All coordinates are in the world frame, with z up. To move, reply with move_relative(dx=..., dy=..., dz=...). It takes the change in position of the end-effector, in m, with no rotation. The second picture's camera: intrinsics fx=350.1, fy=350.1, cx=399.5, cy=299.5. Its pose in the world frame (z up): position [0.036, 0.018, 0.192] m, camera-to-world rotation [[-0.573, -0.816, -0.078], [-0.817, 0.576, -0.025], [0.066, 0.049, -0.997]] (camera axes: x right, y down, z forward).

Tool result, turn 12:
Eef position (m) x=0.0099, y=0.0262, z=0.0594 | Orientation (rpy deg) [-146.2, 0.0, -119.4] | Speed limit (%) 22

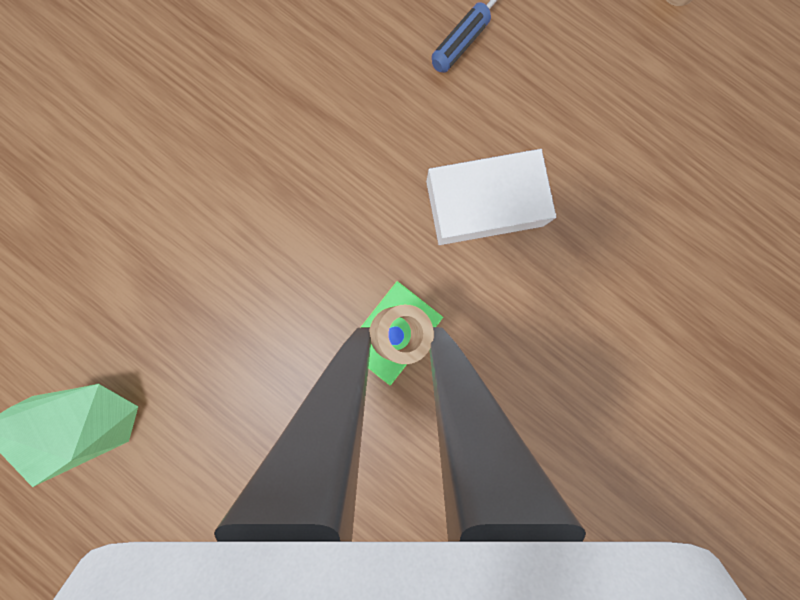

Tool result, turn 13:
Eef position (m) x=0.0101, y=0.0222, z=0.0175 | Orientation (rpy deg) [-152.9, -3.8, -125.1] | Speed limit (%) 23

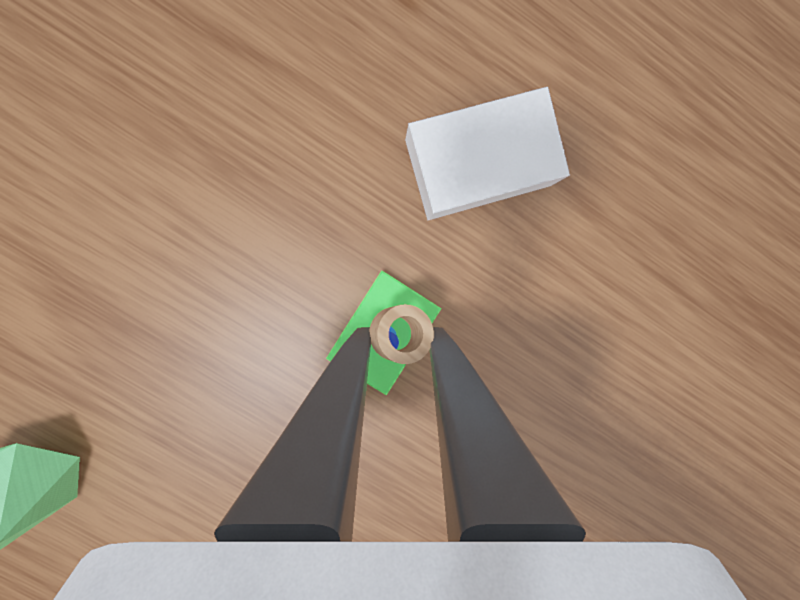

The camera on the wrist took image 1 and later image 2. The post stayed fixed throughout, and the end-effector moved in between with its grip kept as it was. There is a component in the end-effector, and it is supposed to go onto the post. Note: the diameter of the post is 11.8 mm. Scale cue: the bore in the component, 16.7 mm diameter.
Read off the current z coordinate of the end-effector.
0.0175 m
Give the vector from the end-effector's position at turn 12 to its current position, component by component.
x=0.0002, y=-0.0040, z=-0.0419
